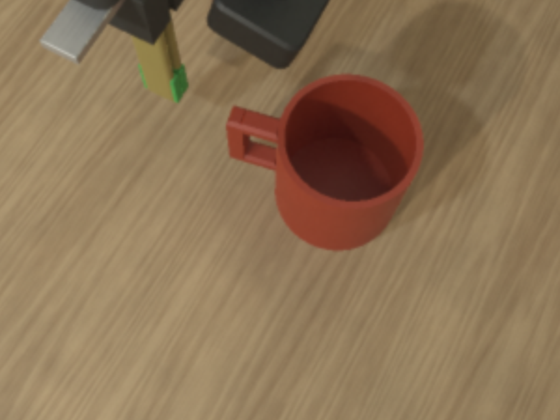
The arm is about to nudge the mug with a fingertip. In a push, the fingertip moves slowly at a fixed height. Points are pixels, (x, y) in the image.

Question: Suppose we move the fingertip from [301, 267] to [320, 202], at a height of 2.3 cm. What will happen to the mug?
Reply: It slides along with almost no turn.

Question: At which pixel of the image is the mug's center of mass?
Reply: [330, 167]
